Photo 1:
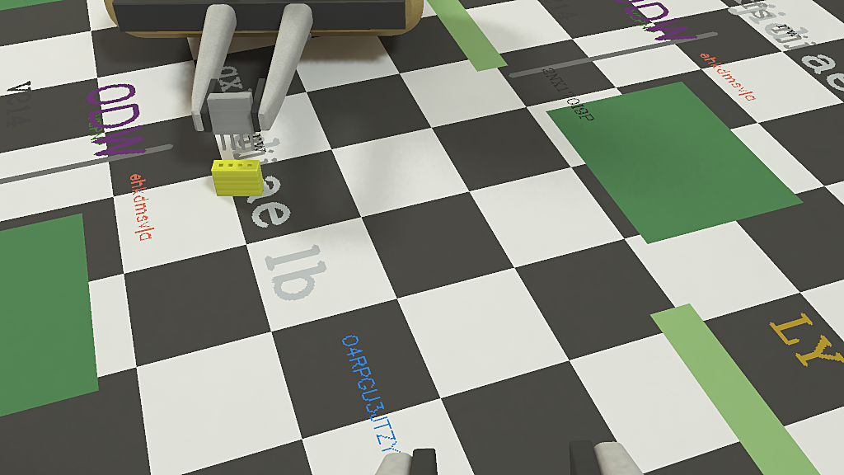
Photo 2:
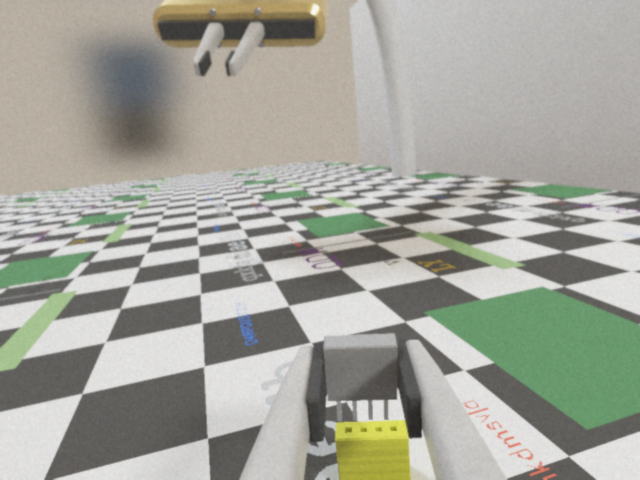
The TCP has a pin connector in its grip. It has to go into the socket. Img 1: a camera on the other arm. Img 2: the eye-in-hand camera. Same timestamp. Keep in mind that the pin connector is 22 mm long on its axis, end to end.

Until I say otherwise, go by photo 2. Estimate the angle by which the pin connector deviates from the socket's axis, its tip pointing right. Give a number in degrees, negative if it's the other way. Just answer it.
-2
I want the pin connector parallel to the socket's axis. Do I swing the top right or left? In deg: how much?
left, 2°
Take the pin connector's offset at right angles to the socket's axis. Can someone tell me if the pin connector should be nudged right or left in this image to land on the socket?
It should be nudged right.
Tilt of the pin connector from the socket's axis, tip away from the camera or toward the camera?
away
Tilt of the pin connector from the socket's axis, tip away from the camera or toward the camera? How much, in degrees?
away, 9°
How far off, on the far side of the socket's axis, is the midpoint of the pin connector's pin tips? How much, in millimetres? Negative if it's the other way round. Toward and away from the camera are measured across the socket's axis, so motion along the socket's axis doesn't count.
-2.7
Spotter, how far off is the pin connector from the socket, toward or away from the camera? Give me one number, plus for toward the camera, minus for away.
+2.7 mm
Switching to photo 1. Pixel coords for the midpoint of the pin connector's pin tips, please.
(238, 149)
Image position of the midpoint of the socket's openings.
(235, 164)
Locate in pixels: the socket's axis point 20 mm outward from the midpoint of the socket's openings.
(226, 120)
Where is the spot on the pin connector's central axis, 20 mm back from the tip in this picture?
(230, 99)
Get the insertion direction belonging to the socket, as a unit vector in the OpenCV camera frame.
[0.01, 0.72, 0.69]
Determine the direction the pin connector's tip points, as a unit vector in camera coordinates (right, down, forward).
[0.04, 0.82, 0.57]
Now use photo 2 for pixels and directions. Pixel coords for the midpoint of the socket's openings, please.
(370, 428)
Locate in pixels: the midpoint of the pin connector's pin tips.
(362, 418)
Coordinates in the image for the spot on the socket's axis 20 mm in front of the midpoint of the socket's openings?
(365, 352)
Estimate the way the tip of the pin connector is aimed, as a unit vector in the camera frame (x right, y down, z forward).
[0.07, 0.92, 0.39]
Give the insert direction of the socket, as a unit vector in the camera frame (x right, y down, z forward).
[0.09, 0.97, 0.24]
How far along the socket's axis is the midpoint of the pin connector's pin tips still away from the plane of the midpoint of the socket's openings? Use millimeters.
5.0 mm
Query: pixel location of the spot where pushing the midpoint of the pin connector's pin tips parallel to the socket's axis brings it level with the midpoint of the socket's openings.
(364, 437)
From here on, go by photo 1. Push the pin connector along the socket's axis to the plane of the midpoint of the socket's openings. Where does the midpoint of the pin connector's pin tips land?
(241, 160)
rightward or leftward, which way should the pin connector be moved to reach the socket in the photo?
leftward
